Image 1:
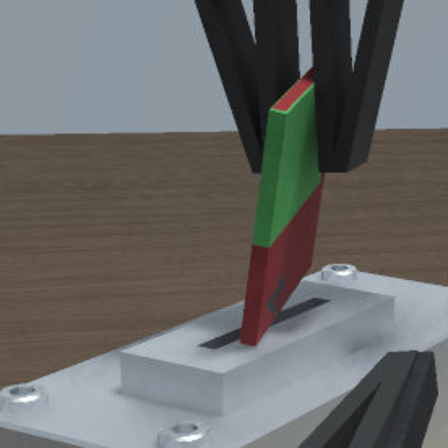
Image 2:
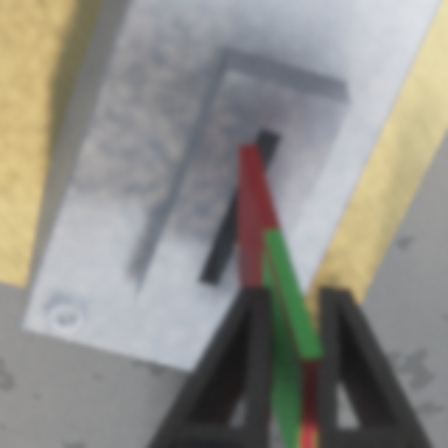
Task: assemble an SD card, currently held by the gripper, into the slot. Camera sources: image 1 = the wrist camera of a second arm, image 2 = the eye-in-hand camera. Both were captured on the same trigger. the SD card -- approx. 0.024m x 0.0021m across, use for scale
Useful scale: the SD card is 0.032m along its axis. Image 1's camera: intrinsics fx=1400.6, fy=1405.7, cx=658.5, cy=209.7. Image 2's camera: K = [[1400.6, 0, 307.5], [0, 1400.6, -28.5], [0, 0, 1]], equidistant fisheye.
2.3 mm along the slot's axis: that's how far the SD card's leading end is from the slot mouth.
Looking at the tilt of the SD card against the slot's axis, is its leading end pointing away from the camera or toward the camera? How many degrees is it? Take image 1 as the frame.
Away, 13°
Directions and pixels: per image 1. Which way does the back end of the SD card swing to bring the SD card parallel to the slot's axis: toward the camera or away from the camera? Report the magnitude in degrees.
Away, 13°
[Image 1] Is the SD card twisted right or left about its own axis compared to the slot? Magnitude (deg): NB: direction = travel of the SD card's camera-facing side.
Right, 20°
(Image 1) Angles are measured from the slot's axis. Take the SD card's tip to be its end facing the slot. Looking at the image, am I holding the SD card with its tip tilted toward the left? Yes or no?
Yes
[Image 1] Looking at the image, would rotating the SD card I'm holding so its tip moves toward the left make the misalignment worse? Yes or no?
Yes
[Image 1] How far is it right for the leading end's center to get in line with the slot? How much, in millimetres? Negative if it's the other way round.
-1.2
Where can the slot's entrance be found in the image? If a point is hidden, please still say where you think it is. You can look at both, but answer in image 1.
[267, 321]
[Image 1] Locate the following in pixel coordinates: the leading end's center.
[277, 303]
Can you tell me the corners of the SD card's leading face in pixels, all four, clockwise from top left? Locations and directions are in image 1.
[296, 263], [311, 267], [255, 347], [239, 343]
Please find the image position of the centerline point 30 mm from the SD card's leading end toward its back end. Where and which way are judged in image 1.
[306, 94]
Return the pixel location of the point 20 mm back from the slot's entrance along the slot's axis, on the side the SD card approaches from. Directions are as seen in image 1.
[266, 174]
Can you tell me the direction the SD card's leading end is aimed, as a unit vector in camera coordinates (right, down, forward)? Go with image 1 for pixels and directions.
[-0.23, 0.89, 0.39]
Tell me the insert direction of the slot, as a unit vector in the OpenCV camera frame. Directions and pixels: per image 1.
[-0.05, 0.97, 0.22]
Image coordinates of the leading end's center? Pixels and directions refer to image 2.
[246, 214]
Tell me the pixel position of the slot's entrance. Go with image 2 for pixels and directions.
[238, 211]
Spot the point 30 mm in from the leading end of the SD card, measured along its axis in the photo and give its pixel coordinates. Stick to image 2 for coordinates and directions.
[304, 410]
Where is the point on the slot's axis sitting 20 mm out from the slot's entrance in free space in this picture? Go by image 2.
[241, 316]
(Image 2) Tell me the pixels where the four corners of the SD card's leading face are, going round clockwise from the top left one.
[237, 144], [255, 141], [253, 278], [237, 280]
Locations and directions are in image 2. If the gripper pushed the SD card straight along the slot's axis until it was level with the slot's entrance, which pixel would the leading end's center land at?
[245, 203]
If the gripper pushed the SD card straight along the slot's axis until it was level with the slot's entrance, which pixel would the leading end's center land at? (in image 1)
[277, 319]
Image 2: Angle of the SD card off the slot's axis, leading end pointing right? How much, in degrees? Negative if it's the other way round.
-10
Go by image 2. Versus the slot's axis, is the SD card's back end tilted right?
Yes
